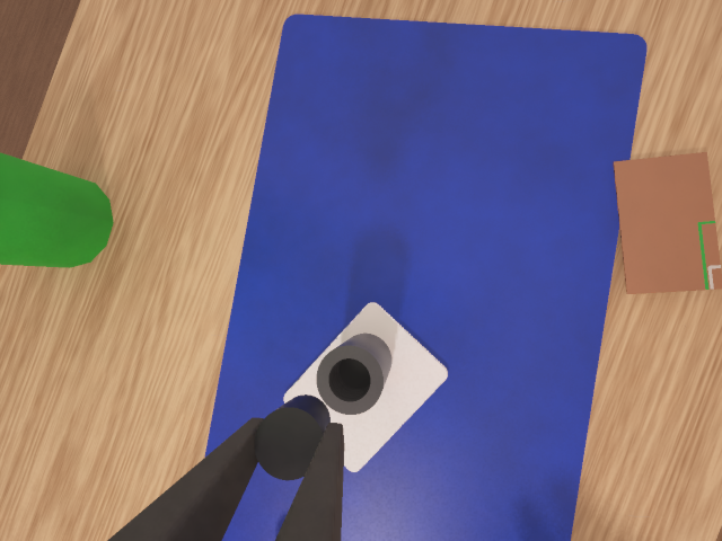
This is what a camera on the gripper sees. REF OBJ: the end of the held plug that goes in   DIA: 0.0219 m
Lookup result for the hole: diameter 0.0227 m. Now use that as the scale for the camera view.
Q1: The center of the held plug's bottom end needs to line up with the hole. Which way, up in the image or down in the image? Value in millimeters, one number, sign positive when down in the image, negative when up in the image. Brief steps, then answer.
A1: Leading end at [305, 420], hole at [349, 380]
Gap along the axis ≈ 45.2 mm
Pushed straight in, it lands at [333, 389]
Its miss has a component of 9.8 px down in the image
Scale that way ≈ 1.91 px/mm
Offset = 9.8 / 1.91 = 5.1 mm
=> -5.1
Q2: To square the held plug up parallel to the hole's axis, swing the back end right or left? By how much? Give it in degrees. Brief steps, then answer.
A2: Leading end at [305, 420]
20 mm back along its center line: [292, 438]
If it were straight, that would be at [286, 442]
The difference has a component of 5.9 px right
At about 2.79 px/mm, that's 5.9 / 2.79 = 2.1 mm
Its back end leans asin(2.1 / 20) = 6° that way, so its leading end points left
=> 6° left
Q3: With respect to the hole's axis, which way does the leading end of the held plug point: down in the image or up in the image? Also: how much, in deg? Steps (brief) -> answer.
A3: Leading end at [305, 420]
20 mm back along its center line: [292, 438]
If it were straight, that would be at [286, 442]
The difference has a component of 3.9 px up in the image
At about 2.97 px/mm, that's 3.9 / 2.97 = 1.3 mm
Its back end leans asin(1.3 / 20) = 4° that way, so its leading end points down in the image
=> 4° down
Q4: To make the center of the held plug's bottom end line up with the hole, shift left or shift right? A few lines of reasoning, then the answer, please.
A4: Leading end at [305, 420], hole at [349, 380]
Gap along the axis ≈ 45.2 mm
Pushed straight in, it lands at [333, 389]
Its miss has a component of 16.2 px left
Scale that way ≈ 1.85 px/mm
Offset = 16.2 / 1.85 = 8.8 mm
=> Right
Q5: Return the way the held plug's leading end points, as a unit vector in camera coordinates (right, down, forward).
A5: [0.03, 0.11, 0.99]
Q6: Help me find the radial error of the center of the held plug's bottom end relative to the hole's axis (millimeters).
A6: 10.1
